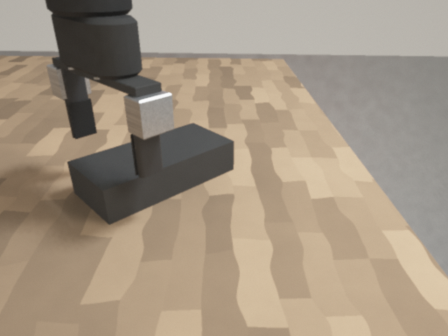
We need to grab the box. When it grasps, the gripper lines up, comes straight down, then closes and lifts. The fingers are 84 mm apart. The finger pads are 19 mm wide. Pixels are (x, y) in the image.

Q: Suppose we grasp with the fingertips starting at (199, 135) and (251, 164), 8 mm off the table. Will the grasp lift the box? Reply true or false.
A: false
